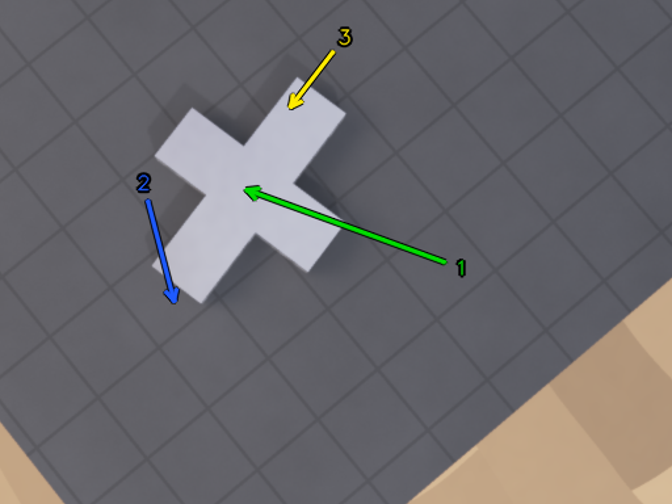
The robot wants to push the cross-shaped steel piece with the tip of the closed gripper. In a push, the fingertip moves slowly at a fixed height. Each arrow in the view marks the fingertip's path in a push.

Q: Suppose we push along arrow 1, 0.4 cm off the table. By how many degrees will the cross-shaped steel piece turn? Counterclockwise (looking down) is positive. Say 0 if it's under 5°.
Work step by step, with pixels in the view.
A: The push goes from (444, 262) to (247, 189).
In the view, it goes mostly left.
The center of mass is at (249, 191).
The push's line passes through the center of mass.
Pushing left, through the center of mass, slides it with almost no turn.
Answer: 0
